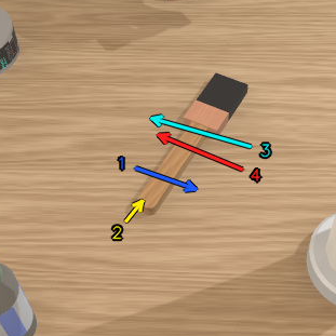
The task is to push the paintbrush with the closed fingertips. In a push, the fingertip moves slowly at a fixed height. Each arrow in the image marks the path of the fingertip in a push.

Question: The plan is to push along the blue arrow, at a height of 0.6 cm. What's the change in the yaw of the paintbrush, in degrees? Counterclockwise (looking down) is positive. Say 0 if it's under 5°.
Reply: 28

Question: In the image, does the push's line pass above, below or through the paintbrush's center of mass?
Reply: Below it

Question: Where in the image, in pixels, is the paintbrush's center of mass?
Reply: (198, 131)

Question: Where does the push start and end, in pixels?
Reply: From (136, 168) to (195, 188)
